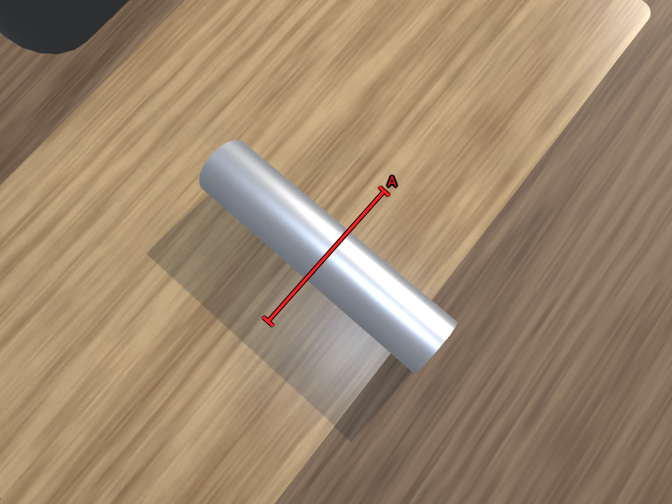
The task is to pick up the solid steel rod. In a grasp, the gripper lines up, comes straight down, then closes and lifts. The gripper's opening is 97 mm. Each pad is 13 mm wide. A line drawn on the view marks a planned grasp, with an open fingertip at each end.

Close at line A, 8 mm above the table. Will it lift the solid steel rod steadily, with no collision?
Yes
